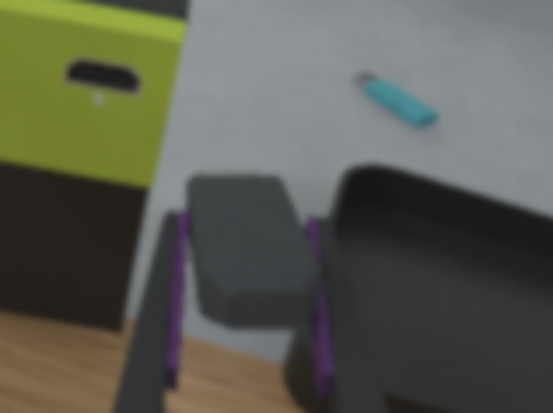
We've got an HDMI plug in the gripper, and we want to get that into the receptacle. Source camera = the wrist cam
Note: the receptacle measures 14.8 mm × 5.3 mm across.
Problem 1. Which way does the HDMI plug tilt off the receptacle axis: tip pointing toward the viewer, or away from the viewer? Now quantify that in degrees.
Away, 12°
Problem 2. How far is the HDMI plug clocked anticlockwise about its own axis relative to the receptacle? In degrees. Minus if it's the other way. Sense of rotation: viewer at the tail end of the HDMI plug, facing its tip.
9
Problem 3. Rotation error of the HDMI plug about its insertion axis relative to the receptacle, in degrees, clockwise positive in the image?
-9
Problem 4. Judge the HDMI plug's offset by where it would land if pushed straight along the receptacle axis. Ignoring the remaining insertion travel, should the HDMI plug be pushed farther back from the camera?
No.
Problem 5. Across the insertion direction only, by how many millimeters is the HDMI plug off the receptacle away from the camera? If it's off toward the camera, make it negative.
+8.5 mm
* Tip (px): x=229, y=180
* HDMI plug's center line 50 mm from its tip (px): x=265, y=309
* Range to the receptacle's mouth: 18.1 cm
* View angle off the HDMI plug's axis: 21°
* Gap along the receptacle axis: 20.5 mm
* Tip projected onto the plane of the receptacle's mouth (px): x=228, y=128
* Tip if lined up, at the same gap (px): x=90, y=123
